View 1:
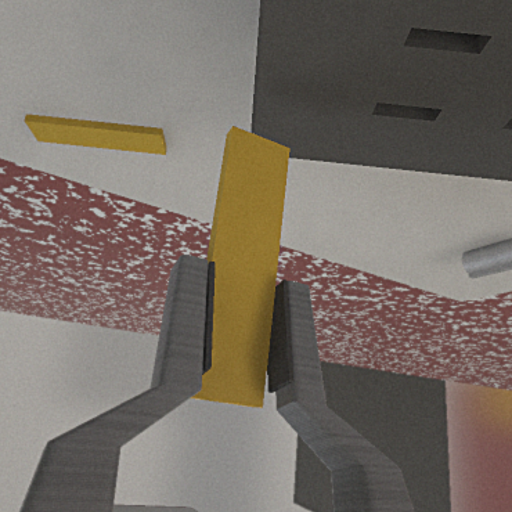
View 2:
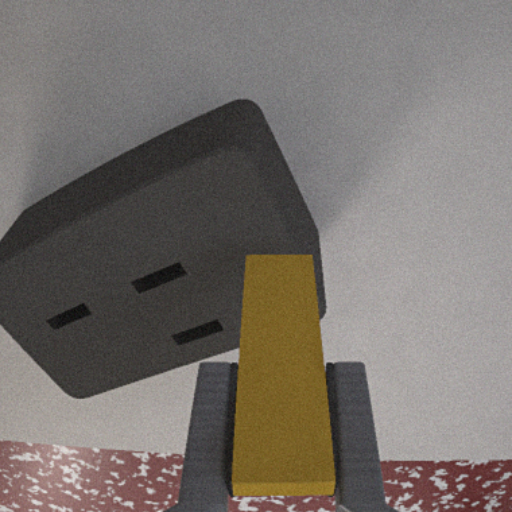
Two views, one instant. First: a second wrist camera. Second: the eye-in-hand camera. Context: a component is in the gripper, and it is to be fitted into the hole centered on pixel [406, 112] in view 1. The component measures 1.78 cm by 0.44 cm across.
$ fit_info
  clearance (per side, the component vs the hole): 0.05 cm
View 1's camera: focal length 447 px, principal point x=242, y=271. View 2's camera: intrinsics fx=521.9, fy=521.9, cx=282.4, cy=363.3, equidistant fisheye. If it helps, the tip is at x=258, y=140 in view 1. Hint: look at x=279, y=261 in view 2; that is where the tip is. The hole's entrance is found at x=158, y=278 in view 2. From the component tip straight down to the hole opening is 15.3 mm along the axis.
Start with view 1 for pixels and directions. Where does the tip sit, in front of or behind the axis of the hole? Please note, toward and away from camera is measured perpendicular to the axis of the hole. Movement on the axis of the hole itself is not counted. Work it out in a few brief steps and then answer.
View 1: tip at x=258, y=140, hole at x=406, y=112
View 2: tip at x=279, y=261, hole at x=158, y=278
Let g be the gap along the axis, d the offset away from view 1's camera, and s the offset to the right in view 1
s ≈ -41.2 mm
In view 1 it looks 2.4 mm out along the axis: 0.79 g + 0.61 d + 0.11 s = 2.4
In view 2 it looks -14.3 mm out along the axis: 0.61 g - 0.43 d + 0.66 s = -14.3
Solving: g = 15.2 mm, d = -8.4 mm
=> In front
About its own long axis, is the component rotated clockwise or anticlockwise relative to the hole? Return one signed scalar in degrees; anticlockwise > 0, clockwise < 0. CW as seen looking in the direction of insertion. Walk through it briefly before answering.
Across its tip, its midline runs from x=229, y=129 to x=286, y=151
Matched to the hole, that would run from x=227, y=136 to x=290, y=144
So it's rolled about 23° clockwise
=> -23
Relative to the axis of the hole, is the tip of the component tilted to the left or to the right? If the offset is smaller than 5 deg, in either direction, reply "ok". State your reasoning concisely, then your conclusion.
Tip at x=258, y=140
50 mm back along its center line: x=236, y=313
If it were straight, that would be at x=239, y=313
The difference has a component of 3.9 px to the left
At about 4.01 px/mm, that's 3.9 / 4.01 = 1.0 mm
Its rear end leans asin(1.0 / 50) = 1° that way, so its tip points to the right
=> ok
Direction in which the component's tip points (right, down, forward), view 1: [0.12, -0.94, 0.32]
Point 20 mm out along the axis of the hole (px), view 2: x=146, y=318
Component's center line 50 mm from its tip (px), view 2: x=281, y=399
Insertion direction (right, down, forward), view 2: [0.00, -0.71, 0.71]
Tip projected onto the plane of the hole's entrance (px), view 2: x=279, y=232
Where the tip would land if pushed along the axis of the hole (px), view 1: x=263, y=96
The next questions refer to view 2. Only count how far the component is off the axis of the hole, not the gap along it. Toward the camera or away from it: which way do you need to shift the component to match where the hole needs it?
Away
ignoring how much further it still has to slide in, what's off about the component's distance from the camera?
it's too close
